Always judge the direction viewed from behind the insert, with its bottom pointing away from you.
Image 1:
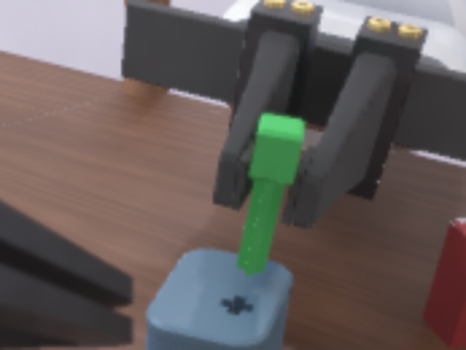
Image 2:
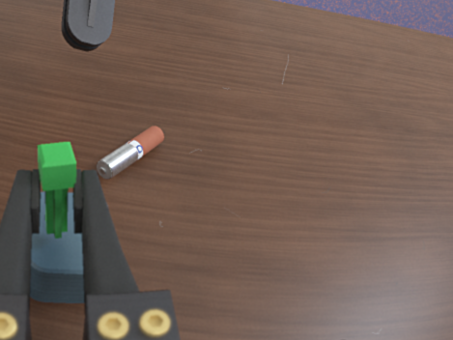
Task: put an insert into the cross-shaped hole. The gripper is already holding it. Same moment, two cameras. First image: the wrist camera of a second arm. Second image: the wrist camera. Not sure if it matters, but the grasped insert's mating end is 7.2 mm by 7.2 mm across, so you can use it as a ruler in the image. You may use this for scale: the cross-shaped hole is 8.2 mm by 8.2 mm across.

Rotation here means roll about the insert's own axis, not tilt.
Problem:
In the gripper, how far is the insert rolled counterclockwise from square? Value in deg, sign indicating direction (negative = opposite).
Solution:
+10
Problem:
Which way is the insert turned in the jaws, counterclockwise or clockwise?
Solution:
Counterclockwise
